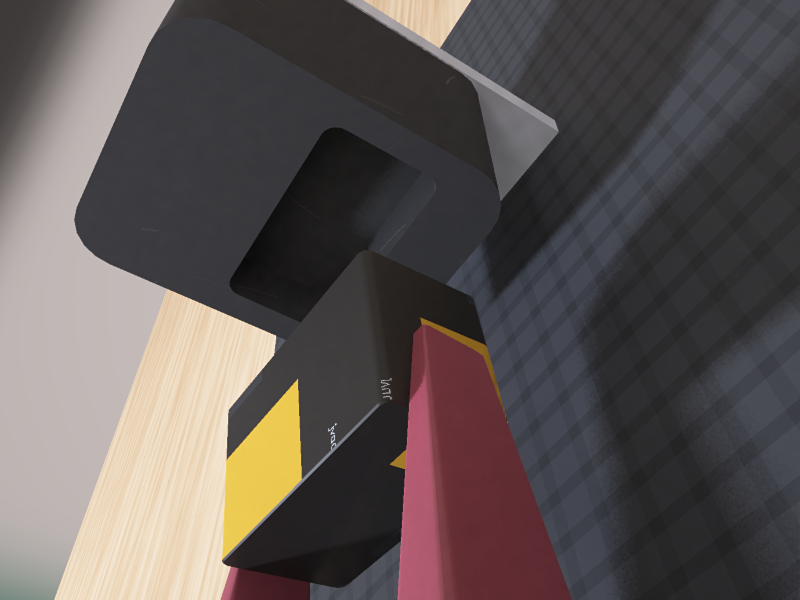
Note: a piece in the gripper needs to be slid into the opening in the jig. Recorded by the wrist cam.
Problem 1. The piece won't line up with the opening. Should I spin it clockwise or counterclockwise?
Spin it 3° counterclockwise.
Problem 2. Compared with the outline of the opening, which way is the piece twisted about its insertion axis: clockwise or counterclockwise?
It's twisted clockwise.
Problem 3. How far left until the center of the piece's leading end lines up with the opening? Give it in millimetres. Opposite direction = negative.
4
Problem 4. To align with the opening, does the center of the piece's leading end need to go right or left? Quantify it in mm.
left, 4 mm
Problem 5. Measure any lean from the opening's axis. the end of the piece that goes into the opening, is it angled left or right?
left
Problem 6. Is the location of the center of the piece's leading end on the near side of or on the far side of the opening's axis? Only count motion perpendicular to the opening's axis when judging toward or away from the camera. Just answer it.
near side
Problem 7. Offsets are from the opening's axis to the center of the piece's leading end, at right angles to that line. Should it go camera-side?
No.
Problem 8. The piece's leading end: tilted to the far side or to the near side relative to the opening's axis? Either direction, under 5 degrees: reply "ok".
ok
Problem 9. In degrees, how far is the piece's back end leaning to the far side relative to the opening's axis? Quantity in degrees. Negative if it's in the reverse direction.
4
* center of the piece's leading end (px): (345, 358)
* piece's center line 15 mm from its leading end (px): (353, 440)
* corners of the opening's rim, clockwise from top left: (329, 120), (442, 183), (326, 333), (224, 288)
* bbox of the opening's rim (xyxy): [224, 120, 442, 333]
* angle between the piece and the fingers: 8 degrees
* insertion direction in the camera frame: [-0.02, -0.64, 0.77]
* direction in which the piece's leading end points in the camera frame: [-0.12, -0.69, 0.71]
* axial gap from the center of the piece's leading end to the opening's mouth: 36 mm
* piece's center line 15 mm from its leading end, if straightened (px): (341, 435)
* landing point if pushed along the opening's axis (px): (352, 224)
